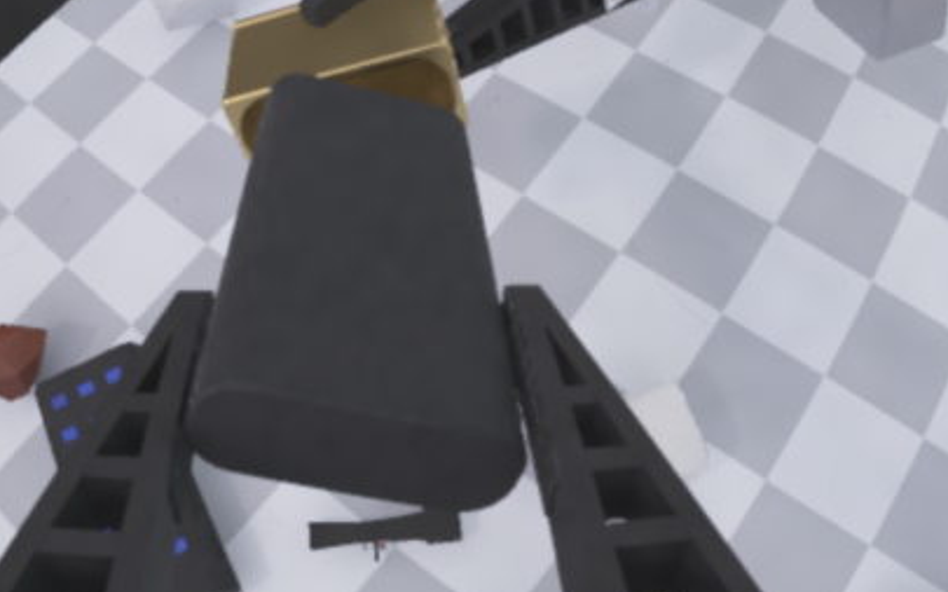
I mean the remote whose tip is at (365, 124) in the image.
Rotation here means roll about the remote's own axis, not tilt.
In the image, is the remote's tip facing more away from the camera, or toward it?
Away
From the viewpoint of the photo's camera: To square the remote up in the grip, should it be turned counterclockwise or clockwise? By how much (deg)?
Counterclockwise, 15°
